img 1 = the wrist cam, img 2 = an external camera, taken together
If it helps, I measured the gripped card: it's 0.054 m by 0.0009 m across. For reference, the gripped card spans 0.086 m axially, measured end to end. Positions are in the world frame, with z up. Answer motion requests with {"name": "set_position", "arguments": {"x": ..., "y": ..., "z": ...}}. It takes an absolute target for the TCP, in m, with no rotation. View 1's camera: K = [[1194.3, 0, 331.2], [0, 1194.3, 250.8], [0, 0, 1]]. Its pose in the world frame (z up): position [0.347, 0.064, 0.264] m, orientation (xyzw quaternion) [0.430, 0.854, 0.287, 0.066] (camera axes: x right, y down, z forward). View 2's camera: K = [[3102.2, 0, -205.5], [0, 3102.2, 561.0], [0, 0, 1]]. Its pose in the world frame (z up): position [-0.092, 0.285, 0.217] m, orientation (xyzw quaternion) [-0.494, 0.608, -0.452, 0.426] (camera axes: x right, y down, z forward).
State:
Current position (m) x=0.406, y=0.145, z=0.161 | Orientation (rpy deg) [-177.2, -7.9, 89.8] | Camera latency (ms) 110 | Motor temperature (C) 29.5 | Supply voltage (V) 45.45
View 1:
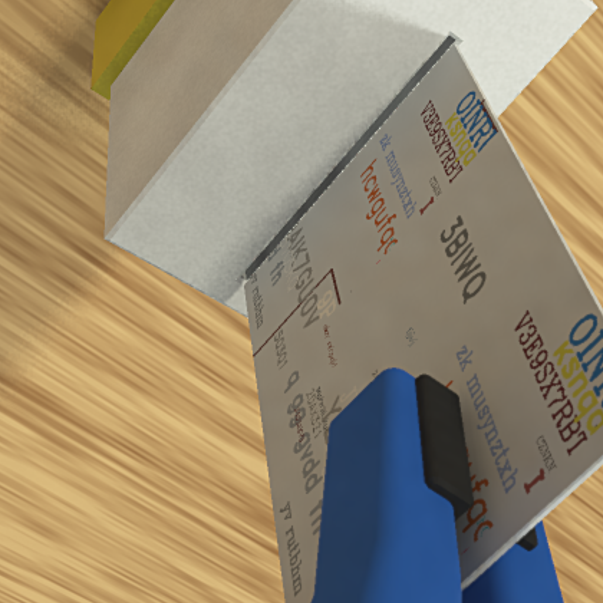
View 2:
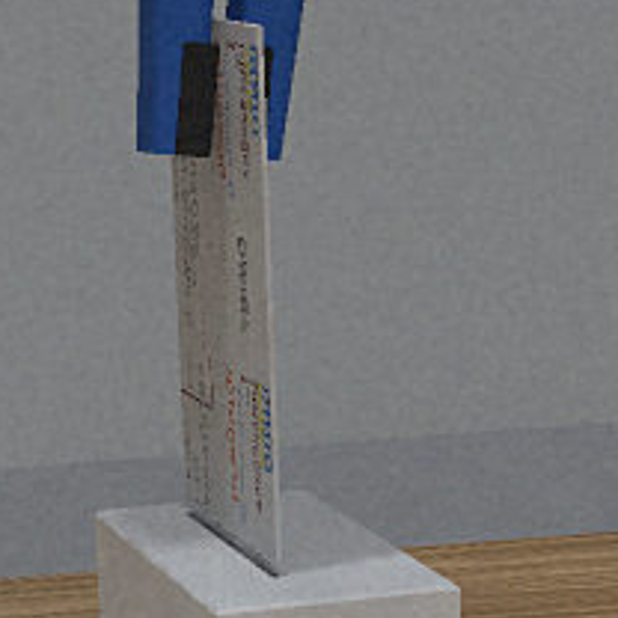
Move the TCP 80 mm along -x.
{"name": "set_position", "arguments": {"x": 0.326, "y": 0.145, "z": 0.161}}
